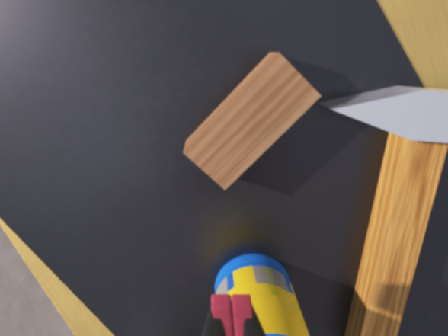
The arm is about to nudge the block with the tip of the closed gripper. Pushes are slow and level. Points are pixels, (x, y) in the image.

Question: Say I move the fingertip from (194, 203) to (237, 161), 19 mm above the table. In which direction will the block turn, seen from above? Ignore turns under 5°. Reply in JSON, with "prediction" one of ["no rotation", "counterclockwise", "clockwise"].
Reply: {"prediction": "counterclockwise"}
